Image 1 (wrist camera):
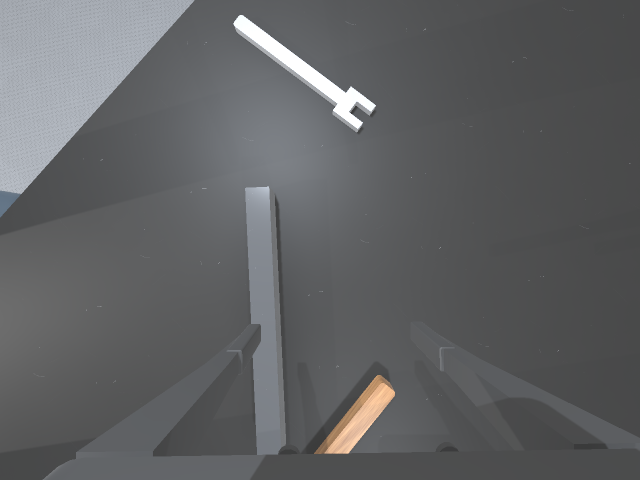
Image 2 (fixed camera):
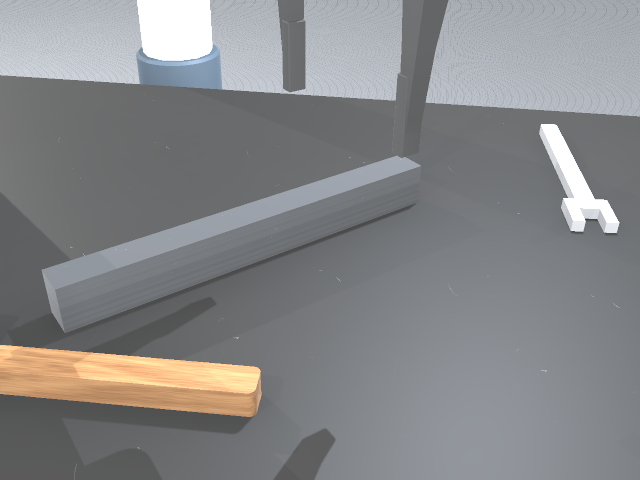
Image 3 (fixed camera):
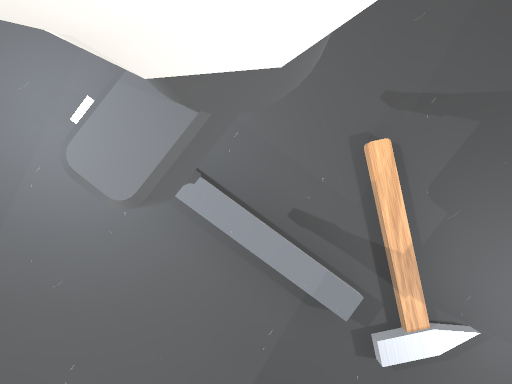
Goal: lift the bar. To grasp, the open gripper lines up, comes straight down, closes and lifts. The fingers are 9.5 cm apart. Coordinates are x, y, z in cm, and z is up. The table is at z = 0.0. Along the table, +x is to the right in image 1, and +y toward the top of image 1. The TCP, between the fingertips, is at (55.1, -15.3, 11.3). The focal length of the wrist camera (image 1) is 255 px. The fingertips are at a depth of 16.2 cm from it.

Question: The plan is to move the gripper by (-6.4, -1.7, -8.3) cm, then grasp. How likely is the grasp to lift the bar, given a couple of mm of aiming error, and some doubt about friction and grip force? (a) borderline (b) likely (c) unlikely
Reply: a
